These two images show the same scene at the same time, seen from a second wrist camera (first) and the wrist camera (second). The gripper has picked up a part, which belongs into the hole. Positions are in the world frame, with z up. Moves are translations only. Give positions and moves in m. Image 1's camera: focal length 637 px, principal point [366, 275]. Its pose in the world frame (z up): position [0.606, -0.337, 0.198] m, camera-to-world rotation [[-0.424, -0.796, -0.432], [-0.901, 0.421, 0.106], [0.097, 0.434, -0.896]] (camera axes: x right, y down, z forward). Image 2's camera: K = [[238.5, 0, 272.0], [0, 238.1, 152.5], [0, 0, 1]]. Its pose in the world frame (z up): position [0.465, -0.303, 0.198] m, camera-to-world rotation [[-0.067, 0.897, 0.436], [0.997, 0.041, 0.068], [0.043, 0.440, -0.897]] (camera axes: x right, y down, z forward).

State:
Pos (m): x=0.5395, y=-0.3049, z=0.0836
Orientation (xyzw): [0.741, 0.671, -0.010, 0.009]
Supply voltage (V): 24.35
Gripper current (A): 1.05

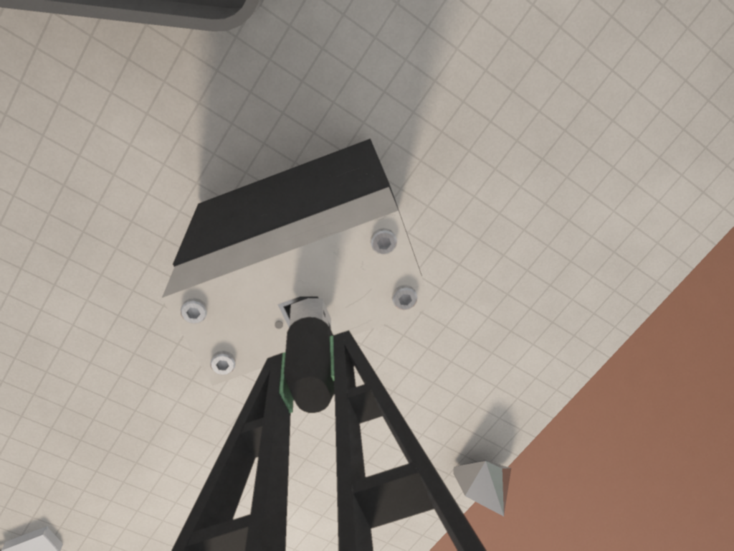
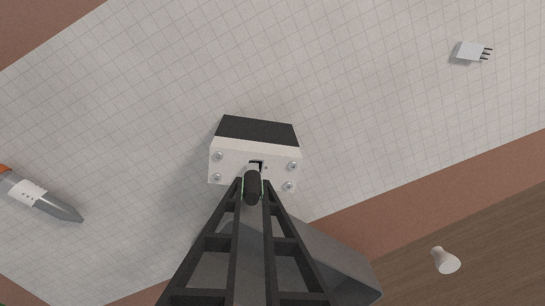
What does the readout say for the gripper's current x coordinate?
0.5395 m
